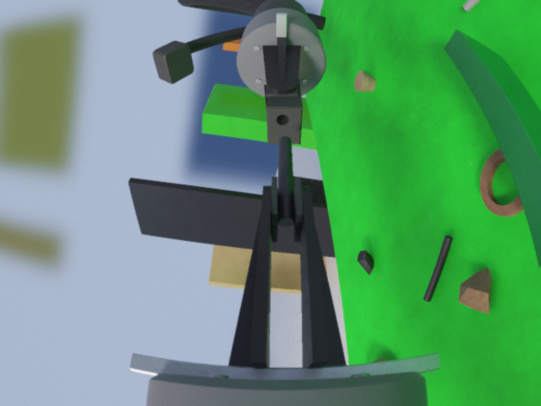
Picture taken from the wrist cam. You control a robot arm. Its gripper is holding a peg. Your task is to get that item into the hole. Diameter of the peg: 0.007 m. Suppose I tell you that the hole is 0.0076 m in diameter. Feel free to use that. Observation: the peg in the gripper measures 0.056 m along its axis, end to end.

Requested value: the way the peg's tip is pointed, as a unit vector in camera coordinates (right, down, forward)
[0.03, -0.73, 0.68]
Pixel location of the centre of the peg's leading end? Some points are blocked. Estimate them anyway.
(285, 140)
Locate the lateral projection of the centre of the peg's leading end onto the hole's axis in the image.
(283, 145)
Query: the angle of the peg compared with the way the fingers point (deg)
4 degrees
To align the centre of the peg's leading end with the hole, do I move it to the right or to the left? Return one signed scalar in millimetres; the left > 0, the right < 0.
1
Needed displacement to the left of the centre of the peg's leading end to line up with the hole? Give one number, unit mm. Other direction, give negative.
1
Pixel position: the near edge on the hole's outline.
(282, 115)
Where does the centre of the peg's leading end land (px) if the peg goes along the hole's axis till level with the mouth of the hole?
(284, 115)
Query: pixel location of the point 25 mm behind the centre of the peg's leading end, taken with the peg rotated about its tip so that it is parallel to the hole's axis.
(285, 171)
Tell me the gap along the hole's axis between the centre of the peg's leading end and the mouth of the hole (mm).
28 mm
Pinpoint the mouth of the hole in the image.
(282, 120)
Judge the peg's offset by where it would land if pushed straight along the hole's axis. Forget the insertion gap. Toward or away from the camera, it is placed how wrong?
Too much toward the camera
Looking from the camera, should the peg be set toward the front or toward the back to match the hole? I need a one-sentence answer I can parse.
It should be set toward the back.
